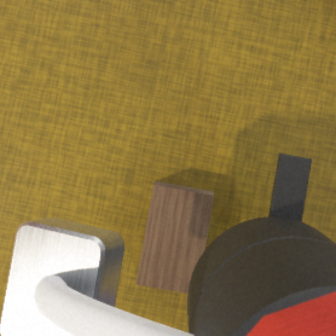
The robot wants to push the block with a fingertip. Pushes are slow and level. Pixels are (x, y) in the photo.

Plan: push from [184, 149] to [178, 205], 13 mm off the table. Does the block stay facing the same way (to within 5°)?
Yes
